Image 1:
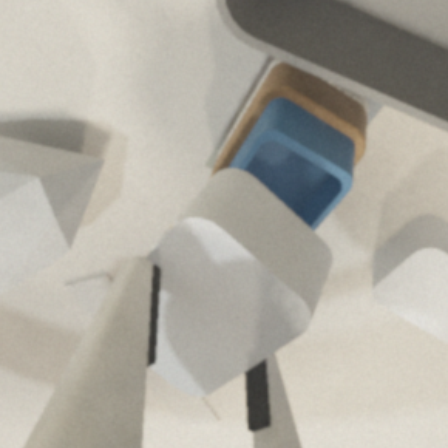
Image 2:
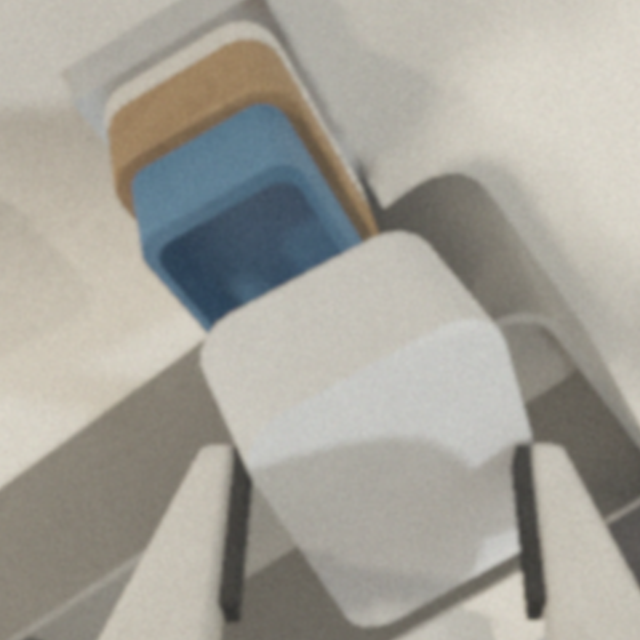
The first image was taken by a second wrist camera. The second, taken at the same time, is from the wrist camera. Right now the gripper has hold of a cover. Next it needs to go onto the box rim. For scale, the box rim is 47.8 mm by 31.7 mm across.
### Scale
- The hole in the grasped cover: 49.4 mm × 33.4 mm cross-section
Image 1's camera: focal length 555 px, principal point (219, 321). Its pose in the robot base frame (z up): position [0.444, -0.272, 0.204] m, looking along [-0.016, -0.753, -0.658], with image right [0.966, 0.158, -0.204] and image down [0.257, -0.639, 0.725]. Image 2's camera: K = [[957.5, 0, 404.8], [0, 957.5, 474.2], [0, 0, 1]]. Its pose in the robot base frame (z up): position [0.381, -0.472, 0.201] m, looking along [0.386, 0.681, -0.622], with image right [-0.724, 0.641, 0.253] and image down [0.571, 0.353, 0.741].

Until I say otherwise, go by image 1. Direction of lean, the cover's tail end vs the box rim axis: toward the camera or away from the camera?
toward
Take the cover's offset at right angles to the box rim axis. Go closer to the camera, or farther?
Farther.
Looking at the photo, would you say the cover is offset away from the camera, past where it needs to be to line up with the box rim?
No
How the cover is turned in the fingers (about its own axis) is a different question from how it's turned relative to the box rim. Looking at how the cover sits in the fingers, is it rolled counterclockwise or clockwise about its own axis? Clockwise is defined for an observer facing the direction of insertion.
counterclockwise
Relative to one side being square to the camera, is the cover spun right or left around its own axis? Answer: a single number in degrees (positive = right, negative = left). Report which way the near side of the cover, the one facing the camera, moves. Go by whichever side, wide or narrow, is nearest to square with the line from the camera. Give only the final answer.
13
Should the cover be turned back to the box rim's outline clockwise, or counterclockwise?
counterclockwise
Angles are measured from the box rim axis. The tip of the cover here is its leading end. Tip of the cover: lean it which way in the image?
Left
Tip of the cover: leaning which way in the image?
Right
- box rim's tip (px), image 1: (271, 209)
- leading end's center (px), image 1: (226, 266)
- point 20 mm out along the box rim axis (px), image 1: (261, 249)
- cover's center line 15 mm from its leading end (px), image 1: (206, 300)
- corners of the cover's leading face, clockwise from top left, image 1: (231, 154), (346, 260), (224, 349), (129, 272)
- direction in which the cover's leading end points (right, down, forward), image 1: [0.35, -0.64, 0.68]
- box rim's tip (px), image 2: (279, 295)
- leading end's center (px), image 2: (360, 398)
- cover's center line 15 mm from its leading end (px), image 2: (396, 458)
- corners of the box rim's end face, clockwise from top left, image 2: (129, 246), (292, 154), (406, 335), (270, 406)
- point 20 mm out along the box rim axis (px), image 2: (299, 367)
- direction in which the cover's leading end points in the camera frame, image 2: [-0.40, -0.65, 0.64]
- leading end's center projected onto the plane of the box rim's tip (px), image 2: (319, 273)
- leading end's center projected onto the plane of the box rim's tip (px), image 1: (247, 196)
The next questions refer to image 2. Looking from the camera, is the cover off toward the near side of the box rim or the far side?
Near side
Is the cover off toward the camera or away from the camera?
toward the camera
